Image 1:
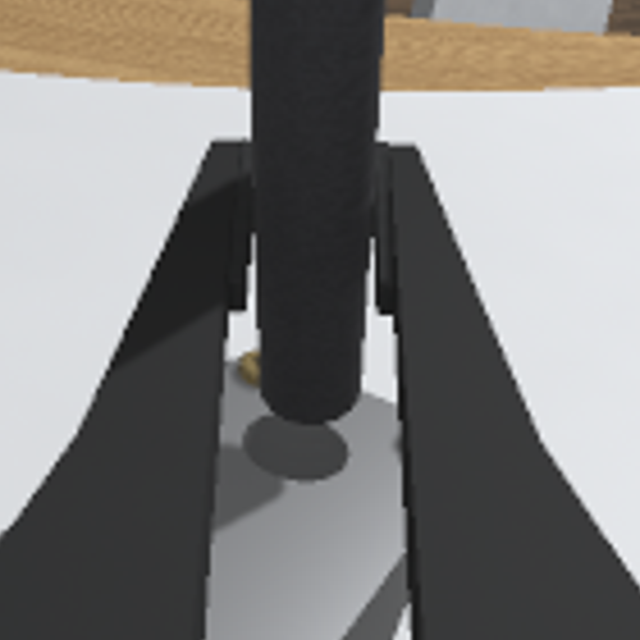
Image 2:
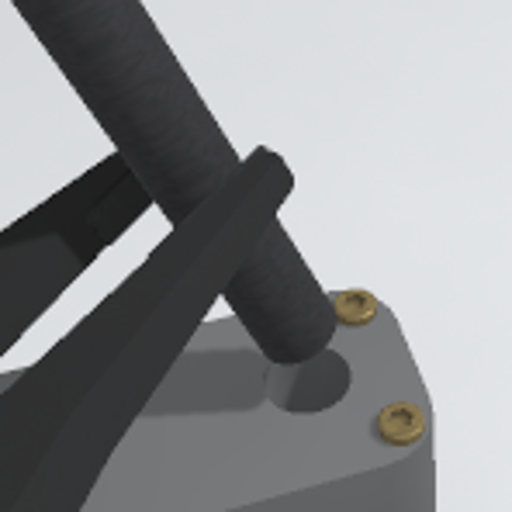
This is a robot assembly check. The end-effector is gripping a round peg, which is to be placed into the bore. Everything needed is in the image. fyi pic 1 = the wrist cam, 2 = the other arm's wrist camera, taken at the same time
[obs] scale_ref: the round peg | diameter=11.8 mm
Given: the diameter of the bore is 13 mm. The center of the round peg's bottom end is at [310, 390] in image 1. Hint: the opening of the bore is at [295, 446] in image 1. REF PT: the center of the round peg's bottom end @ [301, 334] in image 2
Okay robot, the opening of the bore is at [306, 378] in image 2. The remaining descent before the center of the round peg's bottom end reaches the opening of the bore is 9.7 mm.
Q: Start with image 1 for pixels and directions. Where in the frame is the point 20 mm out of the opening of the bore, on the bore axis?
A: [326, 325]
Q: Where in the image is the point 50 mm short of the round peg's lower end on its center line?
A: [315, 79]
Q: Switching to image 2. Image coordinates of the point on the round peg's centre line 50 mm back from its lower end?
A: [136, 89]
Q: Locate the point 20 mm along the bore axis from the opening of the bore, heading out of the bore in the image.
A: [295, 283]
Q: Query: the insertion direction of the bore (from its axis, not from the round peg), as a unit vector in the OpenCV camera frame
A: [0.02, 0.76, 0.66]
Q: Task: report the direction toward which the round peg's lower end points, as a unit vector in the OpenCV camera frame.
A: [0.32, 0.66, 0.68]
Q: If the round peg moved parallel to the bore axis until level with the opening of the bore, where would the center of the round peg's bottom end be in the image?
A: [306, 378]
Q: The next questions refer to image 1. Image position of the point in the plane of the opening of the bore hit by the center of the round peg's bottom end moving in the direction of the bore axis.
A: [296, 446]
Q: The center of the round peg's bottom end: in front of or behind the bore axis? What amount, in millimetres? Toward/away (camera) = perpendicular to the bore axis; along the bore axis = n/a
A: 0.0 mm
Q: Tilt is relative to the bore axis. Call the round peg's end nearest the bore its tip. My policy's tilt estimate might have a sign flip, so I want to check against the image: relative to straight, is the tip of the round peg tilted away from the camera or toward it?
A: The tip is tilted away from the camera.
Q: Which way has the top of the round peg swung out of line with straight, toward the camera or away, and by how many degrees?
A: Toward the camera, 17°
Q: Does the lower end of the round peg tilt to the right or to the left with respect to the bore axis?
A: Right
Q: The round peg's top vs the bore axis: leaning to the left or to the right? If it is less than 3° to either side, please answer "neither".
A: Left
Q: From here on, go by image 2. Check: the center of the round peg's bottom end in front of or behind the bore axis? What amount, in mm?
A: 0.0 mm
